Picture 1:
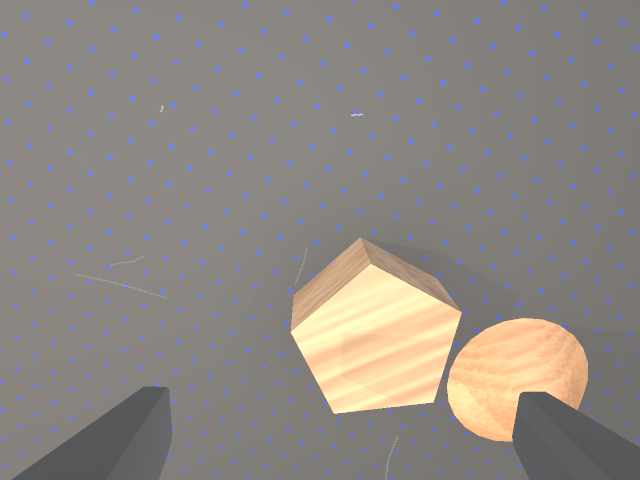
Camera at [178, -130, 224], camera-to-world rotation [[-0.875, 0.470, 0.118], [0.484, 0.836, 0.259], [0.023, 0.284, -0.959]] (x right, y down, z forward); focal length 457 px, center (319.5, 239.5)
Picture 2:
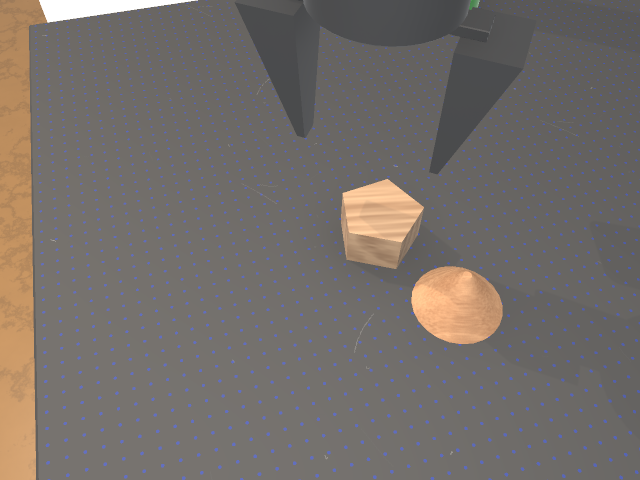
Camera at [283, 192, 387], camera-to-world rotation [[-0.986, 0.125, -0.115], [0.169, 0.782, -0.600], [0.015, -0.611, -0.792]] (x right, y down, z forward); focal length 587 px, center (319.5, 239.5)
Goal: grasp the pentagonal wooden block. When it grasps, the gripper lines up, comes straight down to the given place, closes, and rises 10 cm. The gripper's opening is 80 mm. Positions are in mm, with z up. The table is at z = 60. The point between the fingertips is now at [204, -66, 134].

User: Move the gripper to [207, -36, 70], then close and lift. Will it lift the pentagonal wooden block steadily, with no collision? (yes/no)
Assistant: yes
